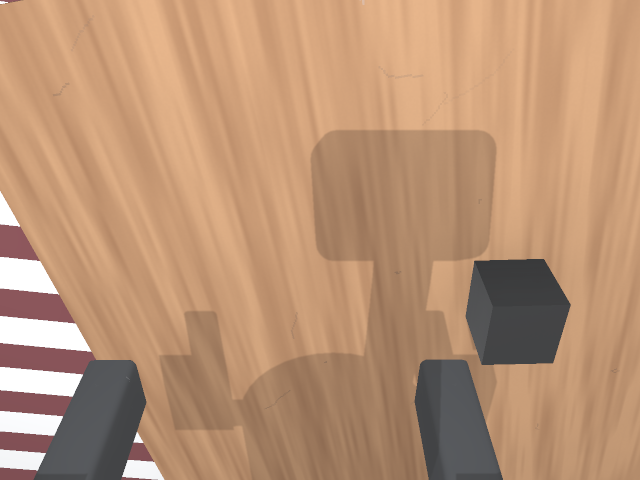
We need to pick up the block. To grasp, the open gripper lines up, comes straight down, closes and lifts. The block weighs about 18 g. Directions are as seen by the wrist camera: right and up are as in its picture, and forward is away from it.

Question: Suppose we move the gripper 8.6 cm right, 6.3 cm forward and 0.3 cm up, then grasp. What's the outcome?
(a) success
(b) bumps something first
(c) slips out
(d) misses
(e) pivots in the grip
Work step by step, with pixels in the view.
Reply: Open fingertips: (434, 326) and (620, 325)
Their height above the table: 2.1 cm
Way in: clear.
The fingers overlap it by 0.6 cm from their tips.
Width at the pads: 2.6 cm
Once gripped, the pads press on it head-on.
Weight: about 18 g
Center of mass: (513, 311), 0.1 cm horizontally from the middle of where it's gripped
The pads can hold that.
Answer: a

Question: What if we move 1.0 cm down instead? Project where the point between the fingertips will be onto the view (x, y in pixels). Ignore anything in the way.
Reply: (279, 418)

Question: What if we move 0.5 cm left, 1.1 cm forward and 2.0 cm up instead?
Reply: (264, 295)
